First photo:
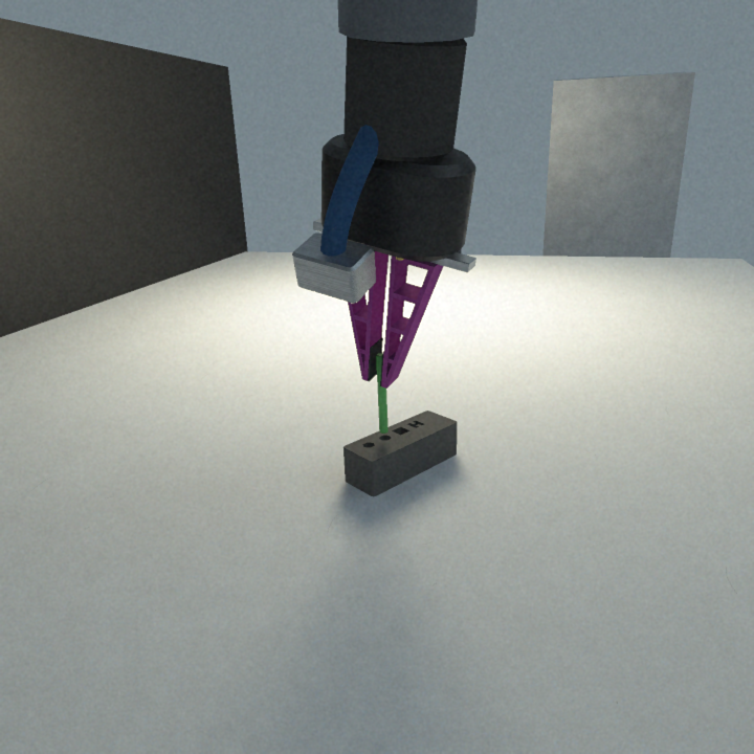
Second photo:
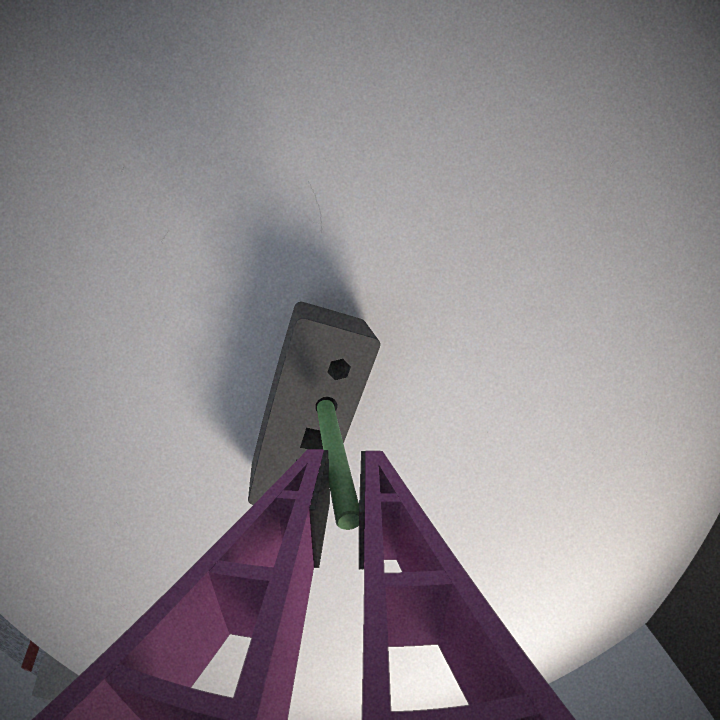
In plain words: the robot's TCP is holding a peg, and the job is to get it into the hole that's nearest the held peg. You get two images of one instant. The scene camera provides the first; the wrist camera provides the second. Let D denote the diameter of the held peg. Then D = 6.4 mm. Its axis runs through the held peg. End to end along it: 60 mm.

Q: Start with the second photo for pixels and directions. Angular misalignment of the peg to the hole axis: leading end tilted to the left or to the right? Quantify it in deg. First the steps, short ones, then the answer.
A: Leading end at (325, 407)
50 mm back along its center line: (343, 495)
If it were straight, that would be at (344, 498)
The difference has a component of 0.3 px to the left
At about 3.93 px/mm, that's 0.3 / 3.93 = 0.1 mm
Its back end leans asin(0.1 / 50) = 0° that way
Answer: 0 degrees

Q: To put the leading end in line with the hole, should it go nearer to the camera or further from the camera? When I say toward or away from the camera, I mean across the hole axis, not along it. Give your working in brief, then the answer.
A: The second photo: leading end at (325, 407), hole at (326, 406)
The first photo: leading end at (383, 431), hole at (385, 437)
Let g be the gap along the axis, d the offset away from the second photo's camera, and s the offset to the right in the second photo
s ≈ -0.4 mm
In the second photo it looks 0.1 mm out along the axis: 0.48 g + 0.88 d = 0.1
In the first photo it looks 4.3 mm out along the axis: 0.9 g + 0.42 d + 0.16 s = 4.3
Solving: g = 6.4 mm, d = -3.4 mm
Answer: Further

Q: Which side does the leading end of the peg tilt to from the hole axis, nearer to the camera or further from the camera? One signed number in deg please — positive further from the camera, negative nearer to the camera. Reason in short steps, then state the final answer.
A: If it were straight, the peg would be seen about 29° from end-on
It's seen about 27° from end-on
Its back end leans 29 - 27 = 2° nearer to the camera, so its leading end points further from the camera
Answer: 2
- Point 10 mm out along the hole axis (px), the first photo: (384, 425)
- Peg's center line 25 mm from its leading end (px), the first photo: (382, 400)
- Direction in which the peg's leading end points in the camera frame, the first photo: [0.04, 0.93, 0.37]
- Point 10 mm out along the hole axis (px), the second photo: (329, 419)
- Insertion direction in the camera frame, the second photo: [-0.18, -0.36, 0.92]
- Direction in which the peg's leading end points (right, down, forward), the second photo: [-0.17, -0.33, 0.93]
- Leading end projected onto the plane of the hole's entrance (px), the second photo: (323, 399)
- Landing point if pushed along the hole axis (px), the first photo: (384, 439)
